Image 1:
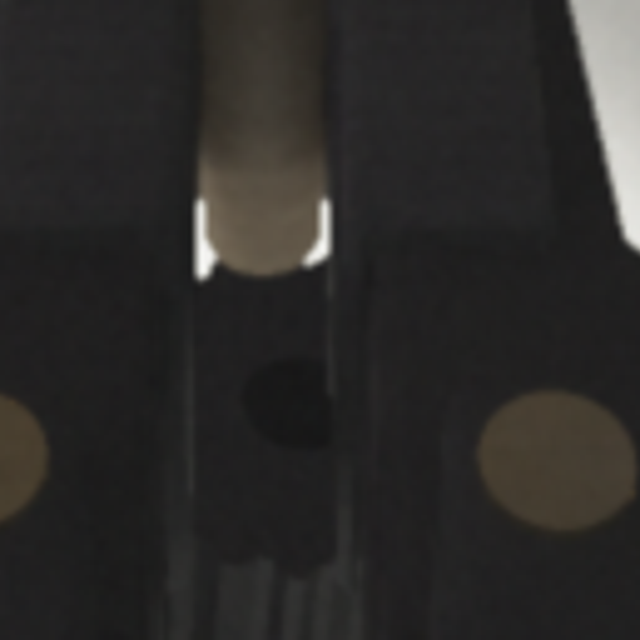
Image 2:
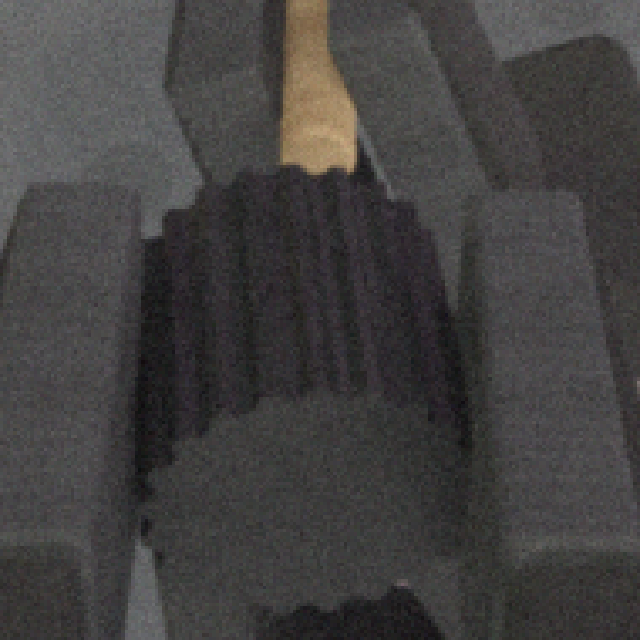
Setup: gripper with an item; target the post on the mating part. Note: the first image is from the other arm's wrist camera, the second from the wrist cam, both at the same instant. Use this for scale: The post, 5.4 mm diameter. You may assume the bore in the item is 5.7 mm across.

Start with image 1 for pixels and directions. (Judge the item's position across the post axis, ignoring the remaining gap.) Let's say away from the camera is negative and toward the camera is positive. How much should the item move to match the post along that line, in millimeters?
+0.8 mm

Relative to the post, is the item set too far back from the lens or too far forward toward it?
Too far back from the lens, 0.8 mm.

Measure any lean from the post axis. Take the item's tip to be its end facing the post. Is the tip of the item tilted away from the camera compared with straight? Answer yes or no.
yes

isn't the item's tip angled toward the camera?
no

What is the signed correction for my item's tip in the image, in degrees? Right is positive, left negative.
-4.2°

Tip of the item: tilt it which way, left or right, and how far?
4.2° to the left

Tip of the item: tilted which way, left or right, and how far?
4.2° to the right

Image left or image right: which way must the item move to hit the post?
Image left

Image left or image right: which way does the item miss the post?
Image right

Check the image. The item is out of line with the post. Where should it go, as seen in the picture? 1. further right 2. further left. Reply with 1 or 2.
2
